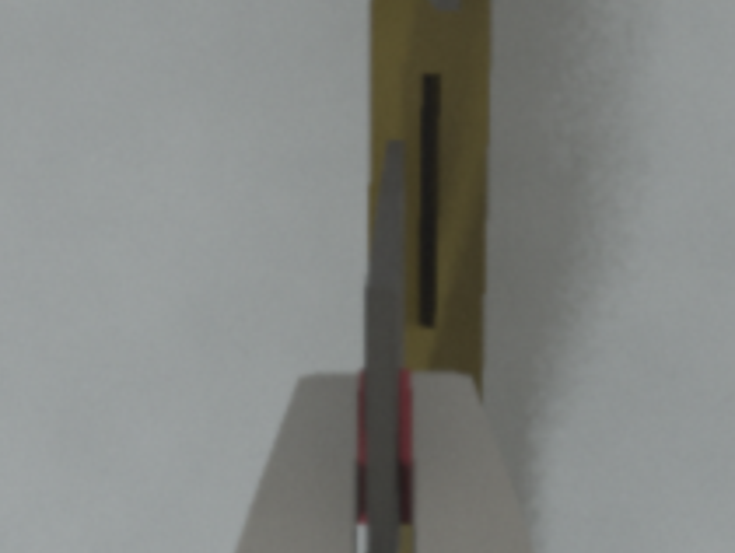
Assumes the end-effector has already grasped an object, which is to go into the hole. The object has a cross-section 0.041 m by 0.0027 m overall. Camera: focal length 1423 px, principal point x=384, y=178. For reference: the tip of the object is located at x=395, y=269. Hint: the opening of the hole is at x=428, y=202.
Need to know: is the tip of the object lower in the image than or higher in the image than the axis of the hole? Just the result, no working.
lower

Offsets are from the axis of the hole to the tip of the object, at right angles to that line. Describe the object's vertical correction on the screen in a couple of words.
Move it up

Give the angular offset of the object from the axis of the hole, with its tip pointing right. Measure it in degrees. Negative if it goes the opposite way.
1

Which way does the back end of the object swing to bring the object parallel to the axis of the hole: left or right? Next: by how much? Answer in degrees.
right, 1°

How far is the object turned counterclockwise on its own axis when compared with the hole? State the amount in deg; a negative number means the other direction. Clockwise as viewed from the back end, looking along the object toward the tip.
1

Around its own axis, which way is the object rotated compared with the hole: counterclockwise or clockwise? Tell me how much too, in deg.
counterclockwise, 1°

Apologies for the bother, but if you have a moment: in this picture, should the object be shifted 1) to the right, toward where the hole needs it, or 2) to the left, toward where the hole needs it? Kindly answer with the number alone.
1

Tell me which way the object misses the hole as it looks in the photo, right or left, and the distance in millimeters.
Left, 5 millimeters
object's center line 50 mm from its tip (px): x=389, y=364
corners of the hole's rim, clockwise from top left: x=421, y=73, x=440, y=73, x=436, y=328, x=417, y=328
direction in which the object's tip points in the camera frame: [0.02, -0.17, 0.99]
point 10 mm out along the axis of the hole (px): x=430, y=214
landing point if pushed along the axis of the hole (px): x=395, y=259
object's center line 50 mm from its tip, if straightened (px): x=398, y=363
